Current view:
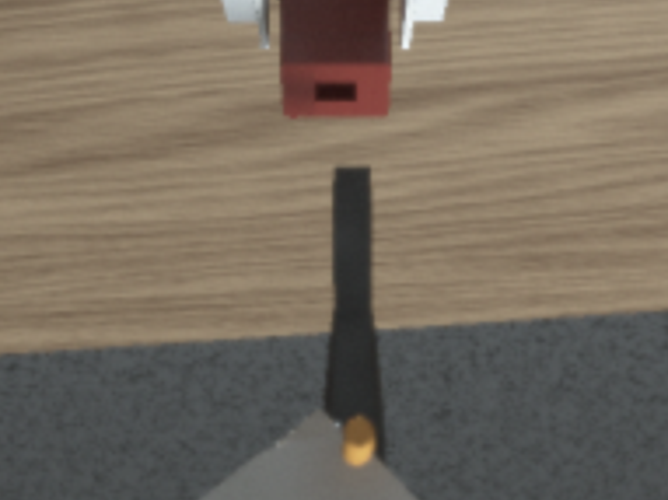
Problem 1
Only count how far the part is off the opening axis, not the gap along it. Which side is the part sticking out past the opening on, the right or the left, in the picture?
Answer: right
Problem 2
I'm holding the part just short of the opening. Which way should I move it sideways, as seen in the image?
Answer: Left.
